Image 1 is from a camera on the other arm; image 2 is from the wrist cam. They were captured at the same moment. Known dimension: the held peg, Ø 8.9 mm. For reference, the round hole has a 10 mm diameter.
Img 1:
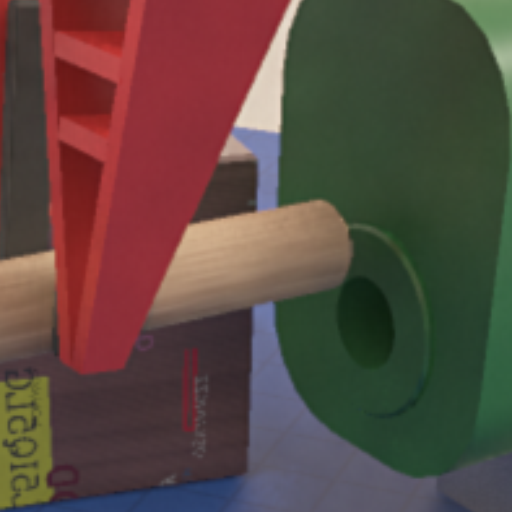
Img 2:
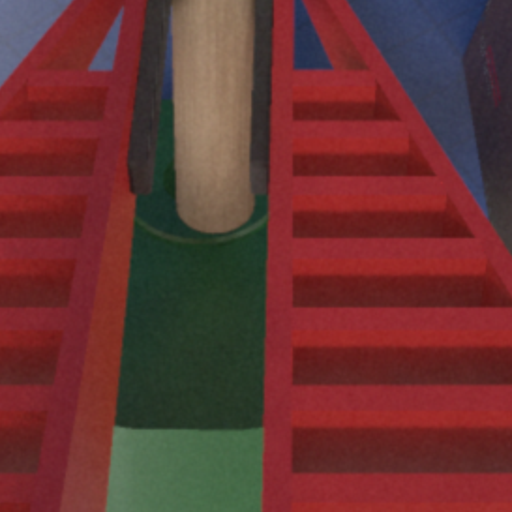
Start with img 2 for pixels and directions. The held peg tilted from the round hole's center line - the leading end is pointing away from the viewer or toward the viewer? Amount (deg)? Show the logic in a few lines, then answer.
If it were straight, the held peg would be seen about 44° from end-on
It's seen about 43° from end-on
Its back end leans 44 - 43 = 1° toward the viewer, so its leading end points away from the viewer
Answer: 1° away

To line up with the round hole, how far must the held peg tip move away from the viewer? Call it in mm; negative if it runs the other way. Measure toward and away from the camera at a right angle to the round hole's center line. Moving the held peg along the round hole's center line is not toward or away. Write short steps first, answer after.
Img 2: leading end at [215, 211], round hole at [203, 177]
Img 1: leading end at [333, 243], round hole at [364, 323]
Let g be the gap along the axis, d the offset away from img 2's camera, and s the offset to the right in img 2
s ≈ 1.4 mm
In img 2 it looks -3.9 mm out along the axis: 0.71 g + 0.71 d = -3.9
In img 1 it looks -8.7 mm across the axis (down is positive): 0.91 d - 0.4 s = -8.7
Solving: g = 3.5 mm, d = -8.9 mm
Answer: 8.9

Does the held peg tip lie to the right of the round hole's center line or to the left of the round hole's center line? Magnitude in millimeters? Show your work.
Leading end at [215, 211], round hole at [203, 177]
Gap along the axis ≈ 3.4 mm
Pushed straight in, it lands at [215, 231]
Its miss has a component of 11.4 px to the right
Scale that way ≈ 8.35 px/mm
Offset = 11.4 / 8.35 = 1.4 mm
Answer: 1.4 mm right

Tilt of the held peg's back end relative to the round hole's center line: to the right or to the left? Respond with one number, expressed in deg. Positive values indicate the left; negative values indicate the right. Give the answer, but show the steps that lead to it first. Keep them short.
Leading end at [215, 211]
20 mm back along its center line: [214, 80]
If it were straight, that would be at [213, 79]
The difference has a component of 1.4 px to the right
At about 9.28 px/mm, that's 1.4 / 9.28 = 0.2 mm
Its back end leans asin(0.2 / 20) = 1° that way, so its leading end points to the left
Answer: -1
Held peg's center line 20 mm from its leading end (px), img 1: [170, 277]
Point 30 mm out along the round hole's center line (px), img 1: [124, 384]
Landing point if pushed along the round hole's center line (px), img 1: [359, 237]
